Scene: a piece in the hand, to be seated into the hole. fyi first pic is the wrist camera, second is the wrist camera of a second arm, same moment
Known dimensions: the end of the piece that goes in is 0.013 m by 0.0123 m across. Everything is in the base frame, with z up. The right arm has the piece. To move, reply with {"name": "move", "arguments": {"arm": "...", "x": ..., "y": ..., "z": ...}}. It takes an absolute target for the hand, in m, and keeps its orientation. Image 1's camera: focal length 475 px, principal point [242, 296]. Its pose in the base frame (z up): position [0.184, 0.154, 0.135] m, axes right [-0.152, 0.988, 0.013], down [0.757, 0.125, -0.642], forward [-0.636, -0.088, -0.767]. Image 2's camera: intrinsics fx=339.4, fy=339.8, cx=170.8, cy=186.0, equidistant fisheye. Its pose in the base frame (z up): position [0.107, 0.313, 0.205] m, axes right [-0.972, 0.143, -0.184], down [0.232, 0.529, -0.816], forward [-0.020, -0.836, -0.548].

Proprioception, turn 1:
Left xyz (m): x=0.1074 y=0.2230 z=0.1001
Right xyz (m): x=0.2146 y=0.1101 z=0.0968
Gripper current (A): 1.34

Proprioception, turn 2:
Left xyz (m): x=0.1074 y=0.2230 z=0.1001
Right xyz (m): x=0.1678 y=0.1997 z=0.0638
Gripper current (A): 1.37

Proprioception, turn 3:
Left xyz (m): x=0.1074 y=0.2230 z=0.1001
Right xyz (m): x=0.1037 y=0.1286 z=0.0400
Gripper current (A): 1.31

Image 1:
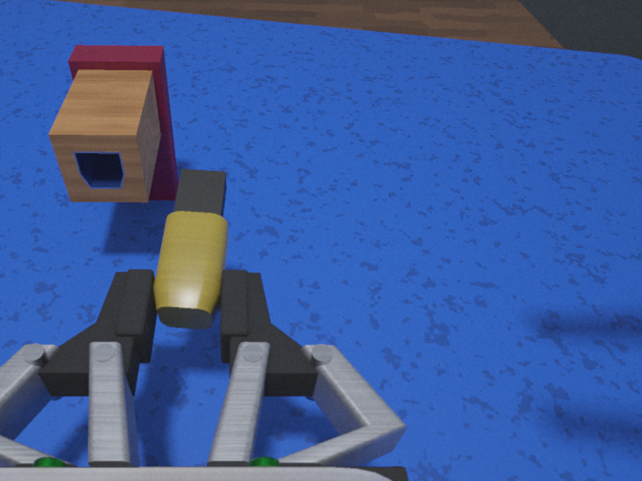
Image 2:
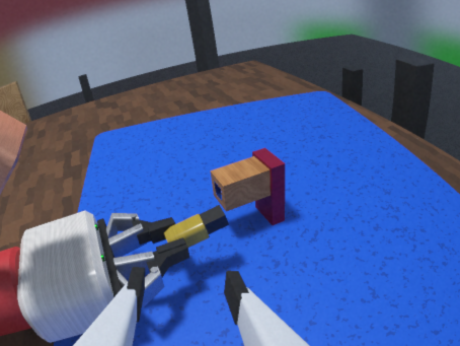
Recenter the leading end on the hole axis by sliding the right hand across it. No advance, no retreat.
{"name": "move", "arguments": {"arm": "right", "x": 0.1090, "y": 0.0957, "z": 0.0378}}
